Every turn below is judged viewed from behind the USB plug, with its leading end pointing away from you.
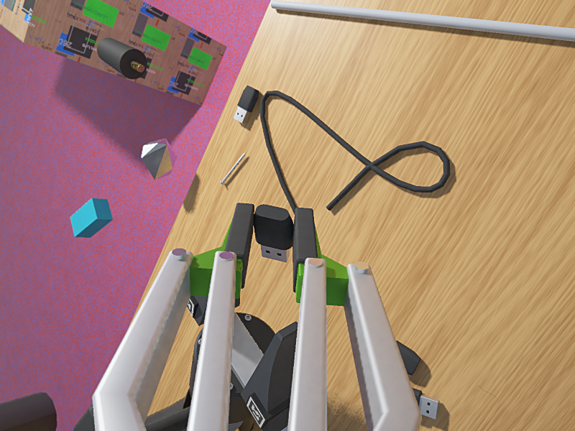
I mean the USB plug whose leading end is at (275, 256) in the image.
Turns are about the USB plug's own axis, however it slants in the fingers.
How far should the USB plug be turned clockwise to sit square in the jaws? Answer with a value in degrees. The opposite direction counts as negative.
-14
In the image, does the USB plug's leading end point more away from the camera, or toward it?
Away
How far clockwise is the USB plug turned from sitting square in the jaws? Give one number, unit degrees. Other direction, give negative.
14
